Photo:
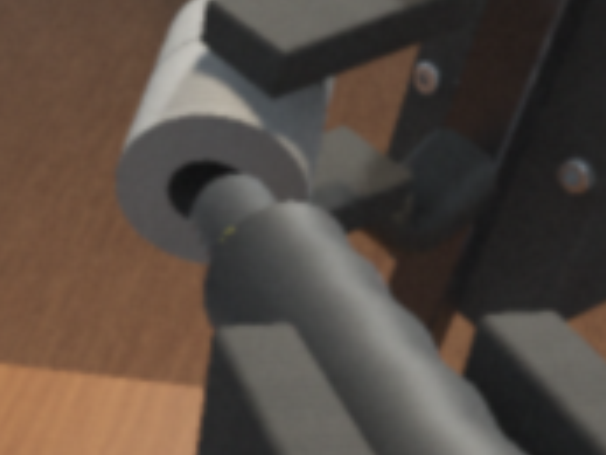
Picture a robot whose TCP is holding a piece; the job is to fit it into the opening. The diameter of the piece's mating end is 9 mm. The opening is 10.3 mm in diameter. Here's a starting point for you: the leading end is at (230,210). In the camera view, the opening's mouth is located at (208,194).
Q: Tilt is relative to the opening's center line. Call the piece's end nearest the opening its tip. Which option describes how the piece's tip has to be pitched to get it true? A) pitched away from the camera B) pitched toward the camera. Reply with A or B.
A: B
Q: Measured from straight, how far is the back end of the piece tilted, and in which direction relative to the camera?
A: 18°, toward the camera
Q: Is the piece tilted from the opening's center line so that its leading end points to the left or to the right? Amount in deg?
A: left, 22°
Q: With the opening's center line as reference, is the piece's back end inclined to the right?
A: yes
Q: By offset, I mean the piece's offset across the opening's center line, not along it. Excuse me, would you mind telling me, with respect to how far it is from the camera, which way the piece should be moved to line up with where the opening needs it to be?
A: Farther from the camera
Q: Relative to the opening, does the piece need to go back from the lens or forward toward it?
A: Back from the lens, 6.4 mm.
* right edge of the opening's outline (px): (250,204)
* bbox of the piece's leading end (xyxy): [192, 175, 268, 244]
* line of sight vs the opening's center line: 40°
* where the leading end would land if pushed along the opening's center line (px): (244,159)
